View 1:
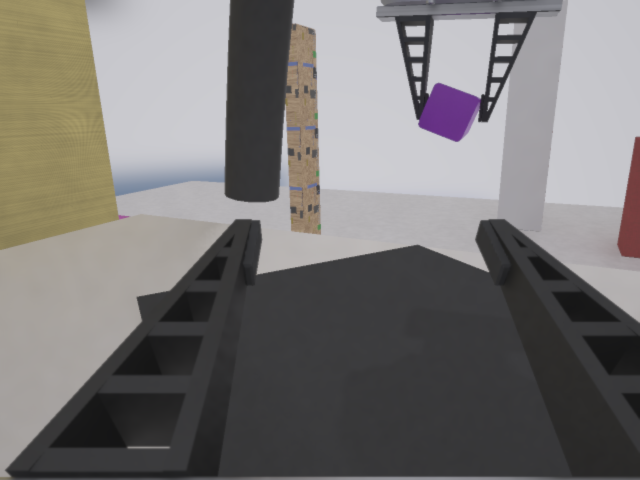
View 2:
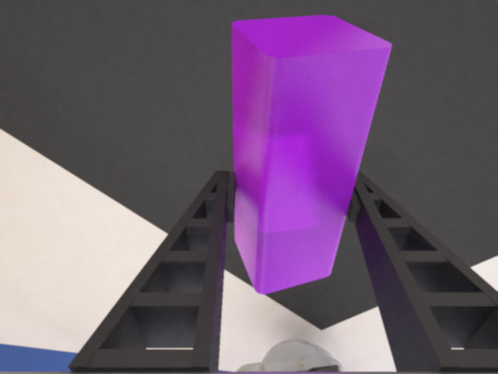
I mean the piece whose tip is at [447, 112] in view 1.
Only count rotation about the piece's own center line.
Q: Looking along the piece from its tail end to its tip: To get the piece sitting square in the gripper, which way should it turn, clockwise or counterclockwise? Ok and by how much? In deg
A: Clockwise, 18°
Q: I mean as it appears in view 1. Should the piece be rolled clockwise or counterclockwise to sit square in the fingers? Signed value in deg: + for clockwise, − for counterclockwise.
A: -18
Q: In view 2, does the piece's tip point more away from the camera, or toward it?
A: Away
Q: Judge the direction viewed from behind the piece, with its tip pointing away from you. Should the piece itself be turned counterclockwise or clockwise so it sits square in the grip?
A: Clockwise
